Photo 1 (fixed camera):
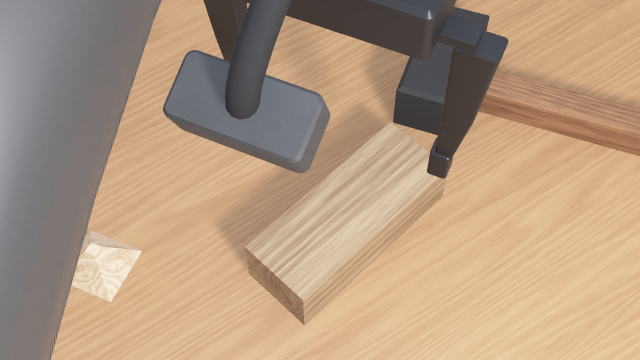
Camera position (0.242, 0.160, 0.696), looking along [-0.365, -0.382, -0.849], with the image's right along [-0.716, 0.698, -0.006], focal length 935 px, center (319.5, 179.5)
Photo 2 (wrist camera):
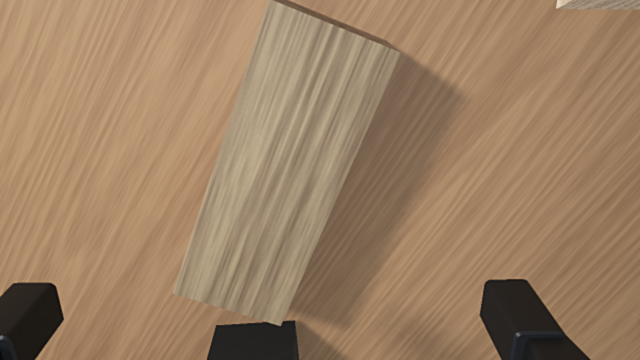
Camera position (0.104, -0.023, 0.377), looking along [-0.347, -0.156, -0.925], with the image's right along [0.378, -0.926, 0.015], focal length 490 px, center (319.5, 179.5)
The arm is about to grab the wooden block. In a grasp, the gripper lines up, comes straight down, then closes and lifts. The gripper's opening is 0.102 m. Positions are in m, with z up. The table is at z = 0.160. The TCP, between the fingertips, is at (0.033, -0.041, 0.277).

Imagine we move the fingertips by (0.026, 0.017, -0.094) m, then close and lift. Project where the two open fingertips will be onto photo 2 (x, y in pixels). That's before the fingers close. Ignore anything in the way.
(144, 92) and (402, 92)

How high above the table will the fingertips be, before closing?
0.024 m

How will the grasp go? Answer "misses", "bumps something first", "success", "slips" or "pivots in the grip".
success
